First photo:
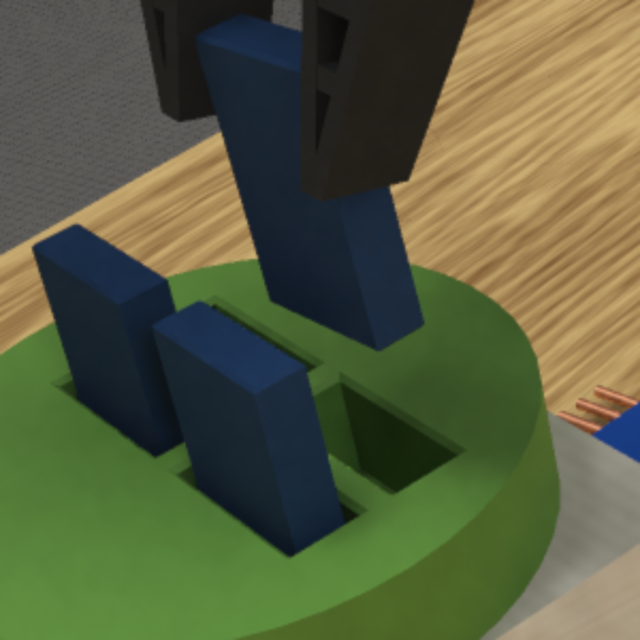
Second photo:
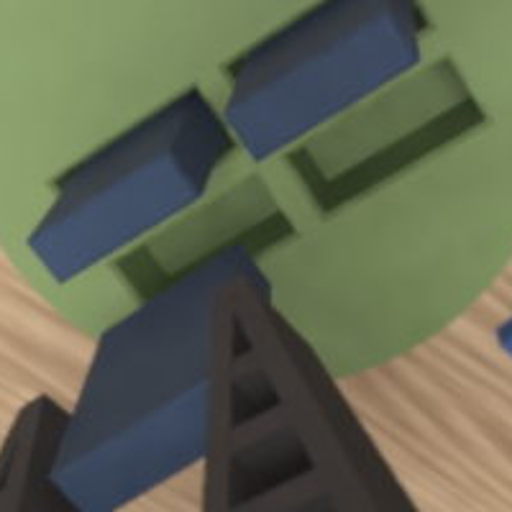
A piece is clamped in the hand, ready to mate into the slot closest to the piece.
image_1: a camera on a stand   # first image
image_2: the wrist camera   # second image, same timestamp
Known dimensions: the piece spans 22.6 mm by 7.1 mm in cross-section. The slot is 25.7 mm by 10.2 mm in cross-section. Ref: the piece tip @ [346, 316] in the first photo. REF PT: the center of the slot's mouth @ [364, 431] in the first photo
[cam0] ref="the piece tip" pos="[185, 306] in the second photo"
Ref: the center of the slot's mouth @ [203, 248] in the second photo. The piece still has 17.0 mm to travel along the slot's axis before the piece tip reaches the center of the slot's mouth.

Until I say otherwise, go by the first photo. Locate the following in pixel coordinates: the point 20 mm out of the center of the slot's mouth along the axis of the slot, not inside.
[332, 296]

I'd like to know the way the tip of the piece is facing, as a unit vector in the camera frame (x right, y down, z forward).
[0.20, 0.87, 0.46]

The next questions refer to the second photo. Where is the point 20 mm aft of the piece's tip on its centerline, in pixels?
[171, 376]

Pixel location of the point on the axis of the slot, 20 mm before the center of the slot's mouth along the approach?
[182, 309]

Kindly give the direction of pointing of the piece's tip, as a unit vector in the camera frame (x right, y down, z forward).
[0.06, -0.38, 0.92]

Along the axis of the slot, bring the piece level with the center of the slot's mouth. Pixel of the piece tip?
[202, 256]

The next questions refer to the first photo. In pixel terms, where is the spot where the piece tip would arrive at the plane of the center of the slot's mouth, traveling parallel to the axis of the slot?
[373, 430]

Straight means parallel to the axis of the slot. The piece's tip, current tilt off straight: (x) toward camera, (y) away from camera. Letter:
x

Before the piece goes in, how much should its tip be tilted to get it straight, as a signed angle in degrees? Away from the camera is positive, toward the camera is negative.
+4°

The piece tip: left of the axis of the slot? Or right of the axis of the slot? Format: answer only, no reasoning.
right

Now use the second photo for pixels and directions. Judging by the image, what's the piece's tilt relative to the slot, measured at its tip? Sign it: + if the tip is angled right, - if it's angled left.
-3°

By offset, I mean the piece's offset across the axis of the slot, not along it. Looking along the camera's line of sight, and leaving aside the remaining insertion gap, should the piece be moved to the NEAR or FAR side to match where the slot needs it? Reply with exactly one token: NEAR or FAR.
NEAR
